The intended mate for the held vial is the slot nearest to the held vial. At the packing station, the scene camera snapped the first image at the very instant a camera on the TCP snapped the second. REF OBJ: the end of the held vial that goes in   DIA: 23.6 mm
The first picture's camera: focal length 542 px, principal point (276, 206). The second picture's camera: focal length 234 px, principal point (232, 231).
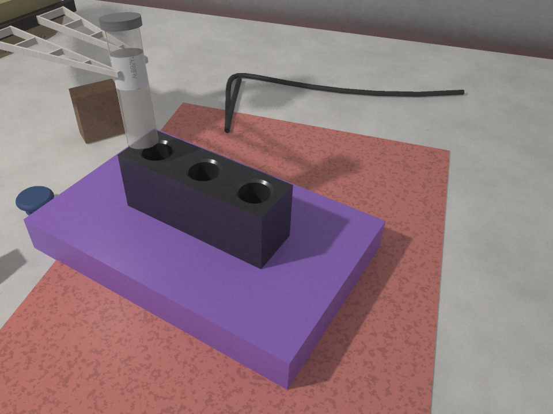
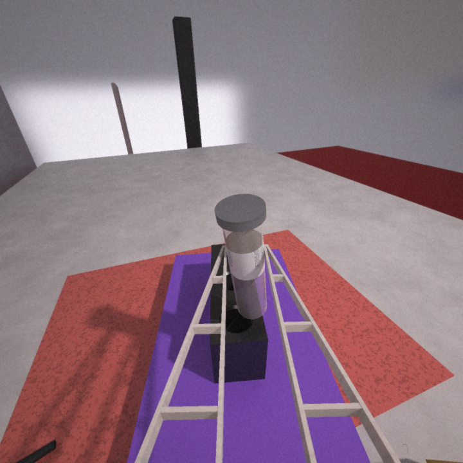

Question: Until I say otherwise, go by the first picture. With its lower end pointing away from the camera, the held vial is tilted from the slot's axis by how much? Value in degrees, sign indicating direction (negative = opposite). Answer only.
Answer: -10.2

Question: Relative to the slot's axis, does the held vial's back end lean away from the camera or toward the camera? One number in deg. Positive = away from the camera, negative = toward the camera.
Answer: 10.2

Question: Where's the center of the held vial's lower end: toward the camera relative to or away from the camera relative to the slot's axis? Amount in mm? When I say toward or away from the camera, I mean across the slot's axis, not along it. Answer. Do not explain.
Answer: Toward, 8 mm

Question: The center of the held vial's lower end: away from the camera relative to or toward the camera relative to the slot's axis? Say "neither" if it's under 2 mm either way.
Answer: Toward

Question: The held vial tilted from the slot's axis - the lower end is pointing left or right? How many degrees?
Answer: Right, 1.3°

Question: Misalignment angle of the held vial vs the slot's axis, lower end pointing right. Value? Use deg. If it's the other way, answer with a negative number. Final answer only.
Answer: 1.3

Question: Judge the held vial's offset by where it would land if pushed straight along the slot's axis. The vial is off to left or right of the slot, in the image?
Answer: Left

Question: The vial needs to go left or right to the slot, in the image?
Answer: Right

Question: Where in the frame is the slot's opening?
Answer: (157, 150)

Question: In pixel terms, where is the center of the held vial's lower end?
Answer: (143, 143)

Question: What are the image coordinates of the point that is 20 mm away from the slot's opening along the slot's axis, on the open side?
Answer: (154, 129)

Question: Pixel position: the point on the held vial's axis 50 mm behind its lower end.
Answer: (131, 80)

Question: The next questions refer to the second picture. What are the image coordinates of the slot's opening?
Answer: (236, 318)

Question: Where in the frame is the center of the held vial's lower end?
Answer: (252, 306)

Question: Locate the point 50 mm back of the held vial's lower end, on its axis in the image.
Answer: (246, 263)

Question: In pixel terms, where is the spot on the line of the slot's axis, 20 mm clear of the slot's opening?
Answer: (235, 301)

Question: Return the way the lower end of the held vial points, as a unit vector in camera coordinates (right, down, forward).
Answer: [0.12, 0.77, 0.62]

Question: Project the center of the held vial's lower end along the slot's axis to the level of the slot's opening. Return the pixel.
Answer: (251, 318)

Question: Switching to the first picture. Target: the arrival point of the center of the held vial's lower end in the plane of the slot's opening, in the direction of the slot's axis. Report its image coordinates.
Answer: (145, 157)
